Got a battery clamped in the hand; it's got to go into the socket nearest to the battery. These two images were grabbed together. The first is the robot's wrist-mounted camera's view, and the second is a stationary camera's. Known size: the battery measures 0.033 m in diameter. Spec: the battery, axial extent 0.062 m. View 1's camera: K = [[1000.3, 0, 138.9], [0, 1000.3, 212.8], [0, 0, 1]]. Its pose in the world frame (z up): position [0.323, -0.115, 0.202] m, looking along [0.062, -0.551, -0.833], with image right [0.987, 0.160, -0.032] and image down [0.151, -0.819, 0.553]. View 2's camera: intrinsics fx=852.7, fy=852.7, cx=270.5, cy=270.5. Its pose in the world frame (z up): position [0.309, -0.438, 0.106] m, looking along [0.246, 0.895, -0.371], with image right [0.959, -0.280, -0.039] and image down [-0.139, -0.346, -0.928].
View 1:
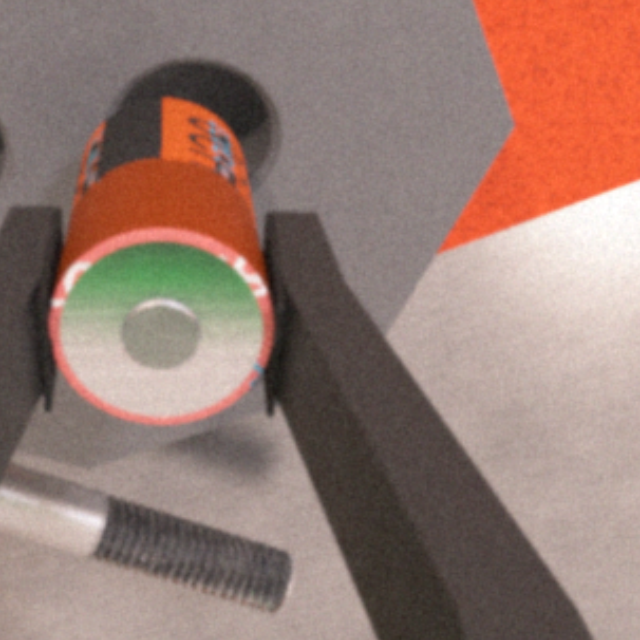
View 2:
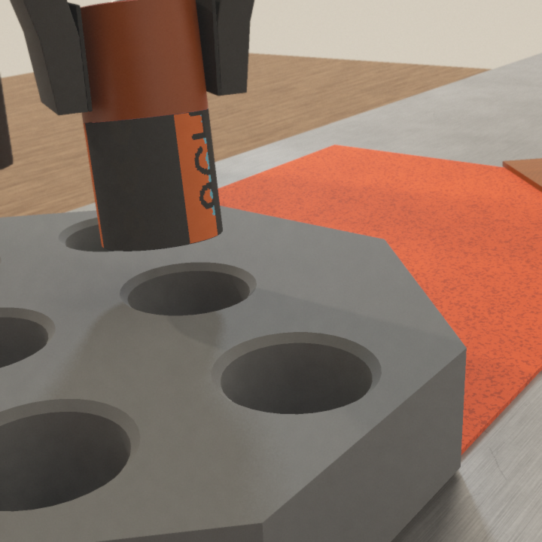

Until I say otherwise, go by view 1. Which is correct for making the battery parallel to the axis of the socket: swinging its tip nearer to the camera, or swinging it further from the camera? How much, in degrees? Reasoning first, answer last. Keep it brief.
Tip at (162, 176)
50 mm back along its center line: (161, 296)
If it were straight, that would be at (158, 339)
The difference has a component of 40.6 px nearer to the camera
At about 4.91 px/mm, that's 40.6 / 4.91 = 8.3 mm
Its tail end leans asin(8.3 / 50) = 10° that way, so its tip points further from the camera
Final answer: 10 deg nearer

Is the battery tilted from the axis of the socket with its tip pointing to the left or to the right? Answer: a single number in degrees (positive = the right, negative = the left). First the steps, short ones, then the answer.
Tip at (162, 176)
50 mm back along its center line: (161, 296)
If it were straight, that would be at (158, 339)
The difference has a component of 3.1 px to the right
At about 6.34 px/mm, that's 3.1 / 6.34 = 0.5 mm
Its tail end leans asin(0.5 / 50) = 1° that way, so its tip points to the left
Final answer: -1

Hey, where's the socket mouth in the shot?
(192, 140)

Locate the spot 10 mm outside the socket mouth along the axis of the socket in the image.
(192, 163)

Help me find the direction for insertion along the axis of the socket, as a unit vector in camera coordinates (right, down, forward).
[0.03, -0.55, 0.83]

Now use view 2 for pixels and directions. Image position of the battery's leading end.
(162, 238)

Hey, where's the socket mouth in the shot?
(188, 286)

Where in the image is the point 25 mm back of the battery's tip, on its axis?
(150, 146)

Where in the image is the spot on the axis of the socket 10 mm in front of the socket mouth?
(185, 253)

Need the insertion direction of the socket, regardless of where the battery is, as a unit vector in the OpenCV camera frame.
[0.04, 0.93, 0.37]

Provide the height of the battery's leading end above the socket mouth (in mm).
15.5

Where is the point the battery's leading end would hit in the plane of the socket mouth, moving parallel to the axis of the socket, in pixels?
(167, 290)

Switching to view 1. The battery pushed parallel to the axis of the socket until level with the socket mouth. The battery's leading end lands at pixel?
(163, 138)
